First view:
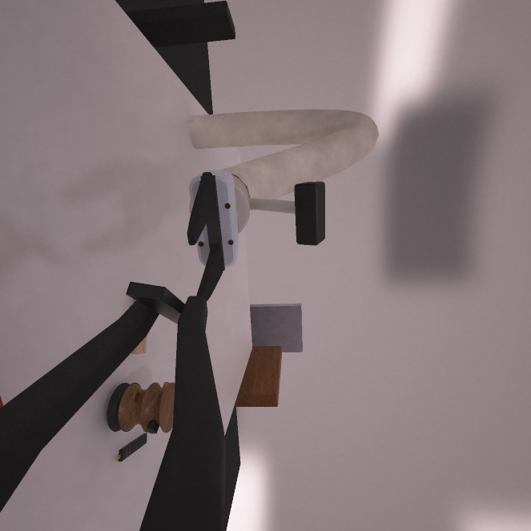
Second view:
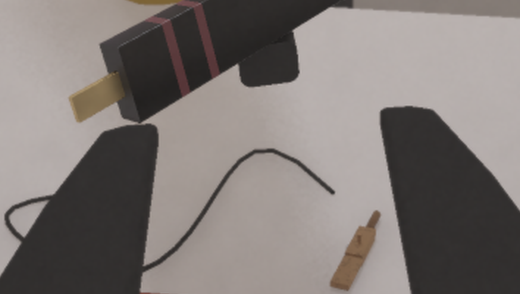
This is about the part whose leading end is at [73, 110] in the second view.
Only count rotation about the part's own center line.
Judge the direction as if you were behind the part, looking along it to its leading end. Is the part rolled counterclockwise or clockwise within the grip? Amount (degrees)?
9 degrees clockwise

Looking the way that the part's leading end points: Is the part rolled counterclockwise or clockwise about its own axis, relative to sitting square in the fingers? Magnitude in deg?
9 degrees clockwise

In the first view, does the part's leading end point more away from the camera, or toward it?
away

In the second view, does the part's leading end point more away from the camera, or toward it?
toward

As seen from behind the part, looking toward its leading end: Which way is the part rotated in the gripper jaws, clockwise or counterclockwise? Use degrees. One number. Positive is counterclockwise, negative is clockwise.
-9
